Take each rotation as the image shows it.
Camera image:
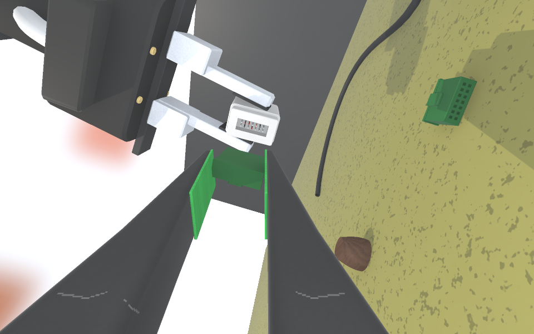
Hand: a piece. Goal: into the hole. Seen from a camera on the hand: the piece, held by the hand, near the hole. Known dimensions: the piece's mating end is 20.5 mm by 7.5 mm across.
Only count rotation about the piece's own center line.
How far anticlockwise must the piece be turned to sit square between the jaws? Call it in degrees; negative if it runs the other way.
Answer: 13.0
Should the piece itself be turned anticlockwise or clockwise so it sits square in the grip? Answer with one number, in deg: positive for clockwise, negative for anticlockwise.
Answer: -13.0
